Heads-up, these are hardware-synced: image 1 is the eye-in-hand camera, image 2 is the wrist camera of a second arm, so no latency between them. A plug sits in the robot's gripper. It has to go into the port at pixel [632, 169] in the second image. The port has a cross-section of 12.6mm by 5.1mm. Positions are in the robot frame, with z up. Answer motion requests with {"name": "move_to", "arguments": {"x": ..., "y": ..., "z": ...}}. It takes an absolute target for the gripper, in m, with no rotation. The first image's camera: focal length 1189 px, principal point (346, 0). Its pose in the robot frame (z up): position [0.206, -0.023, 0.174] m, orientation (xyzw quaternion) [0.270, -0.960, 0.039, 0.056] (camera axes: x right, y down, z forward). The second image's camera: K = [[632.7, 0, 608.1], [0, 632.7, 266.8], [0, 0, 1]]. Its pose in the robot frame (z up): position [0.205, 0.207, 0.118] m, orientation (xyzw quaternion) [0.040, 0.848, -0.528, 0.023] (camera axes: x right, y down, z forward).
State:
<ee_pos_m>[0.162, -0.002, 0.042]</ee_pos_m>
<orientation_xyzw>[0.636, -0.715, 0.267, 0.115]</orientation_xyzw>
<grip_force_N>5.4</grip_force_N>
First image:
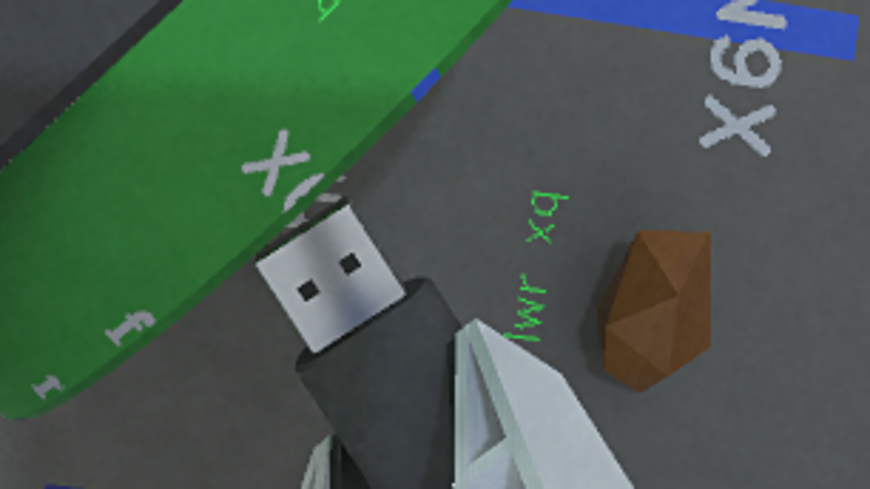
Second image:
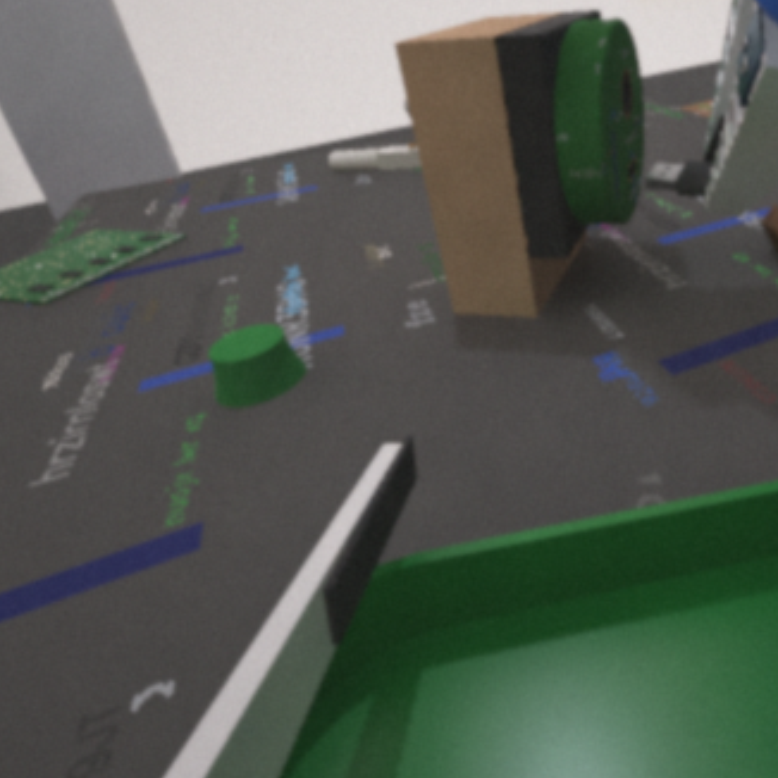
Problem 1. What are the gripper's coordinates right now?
[0.162, -0.002, 0.042]
